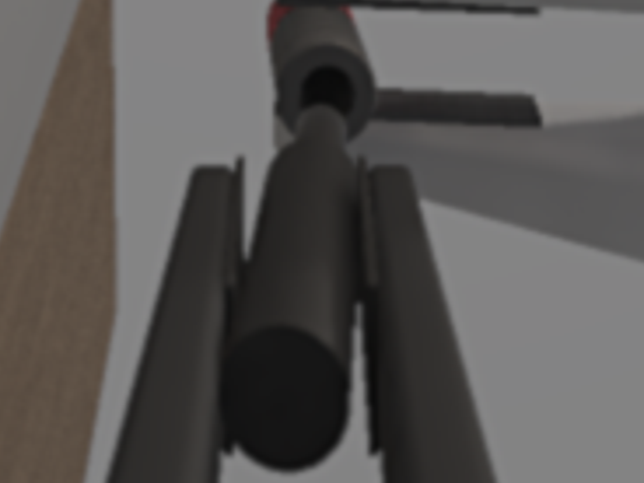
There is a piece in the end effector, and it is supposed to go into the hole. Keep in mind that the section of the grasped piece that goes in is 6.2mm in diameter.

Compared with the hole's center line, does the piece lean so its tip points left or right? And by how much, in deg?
10.4 degrees right
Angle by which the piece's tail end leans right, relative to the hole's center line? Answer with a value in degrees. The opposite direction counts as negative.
-10.4
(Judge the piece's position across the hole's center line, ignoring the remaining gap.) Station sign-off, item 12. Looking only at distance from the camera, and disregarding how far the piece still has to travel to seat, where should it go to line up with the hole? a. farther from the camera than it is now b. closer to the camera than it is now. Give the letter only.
b
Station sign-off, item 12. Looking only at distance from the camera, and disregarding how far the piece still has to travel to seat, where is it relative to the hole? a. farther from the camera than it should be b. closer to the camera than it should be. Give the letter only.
a
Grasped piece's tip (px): (321, 131)
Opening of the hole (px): (327, 95)
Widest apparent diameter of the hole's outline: 60 px
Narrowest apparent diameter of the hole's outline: 54 px
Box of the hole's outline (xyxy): [299, 66, 354, 125]
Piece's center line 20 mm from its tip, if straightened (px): (343, 230)
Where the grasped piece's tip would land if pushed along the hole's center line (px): (315, 104)
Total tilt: 10.5 degrees
